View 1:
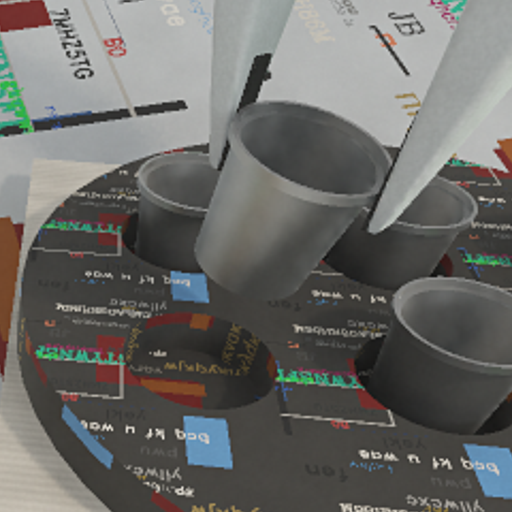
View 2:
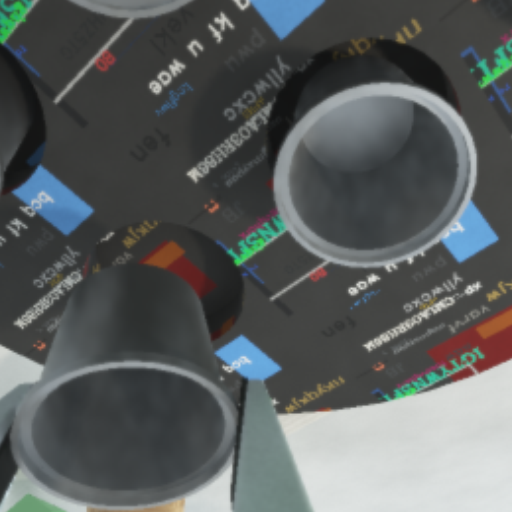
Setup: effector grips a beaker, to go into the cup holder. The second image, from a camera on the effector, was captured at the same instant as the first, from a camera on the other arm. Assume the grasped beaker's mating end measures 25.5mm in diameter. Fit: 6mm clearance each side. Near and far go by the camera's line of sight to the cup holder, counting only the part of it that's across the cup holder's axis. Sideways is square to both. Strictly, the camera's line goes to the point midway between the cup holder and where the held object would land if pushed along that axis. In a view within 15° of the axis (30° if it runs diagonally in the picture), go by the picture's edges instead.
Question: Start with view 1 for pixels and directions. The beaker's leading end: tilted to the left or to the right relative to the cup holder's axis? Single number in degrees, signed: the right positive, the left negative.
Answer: -9.5
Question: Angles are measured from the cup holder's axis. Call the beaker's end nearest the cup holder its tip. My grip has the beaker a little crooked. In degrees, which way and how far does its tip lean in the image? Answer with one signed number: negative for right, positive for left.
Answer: 9.5°
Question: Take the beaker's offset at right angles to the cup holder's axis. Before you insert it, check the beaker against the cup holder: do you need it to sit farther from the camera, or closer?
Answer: Closer
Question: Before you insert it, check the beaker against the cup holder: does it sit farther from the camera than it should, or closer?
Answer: Farther
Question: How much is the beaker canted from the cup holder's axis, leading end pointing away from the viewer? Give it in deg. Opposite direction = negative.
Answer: +3.7
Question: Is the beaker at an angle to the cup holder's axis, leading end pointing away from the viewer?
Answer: Yes
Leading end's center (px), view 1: [247, 262]
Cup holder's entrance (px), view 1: [198, 358]
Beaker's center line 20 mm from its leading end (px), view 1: [289, 188]
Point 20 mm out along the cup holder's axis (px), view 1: [220, 289]
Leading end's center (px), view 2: [136, 318]
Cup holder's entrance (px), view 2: [164, 291]
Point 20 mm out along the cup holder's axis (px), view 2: [149, 350]
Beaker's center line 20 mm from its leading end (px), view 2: [133, 395]
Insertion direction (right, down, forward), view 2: [0.02, -0.62, 0.78]
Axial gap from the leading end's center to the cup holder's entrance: 22.5 mm
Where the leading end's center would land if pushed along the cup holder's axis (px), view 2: [156, 253]
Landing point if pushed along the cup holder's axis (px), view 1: [222, 339]
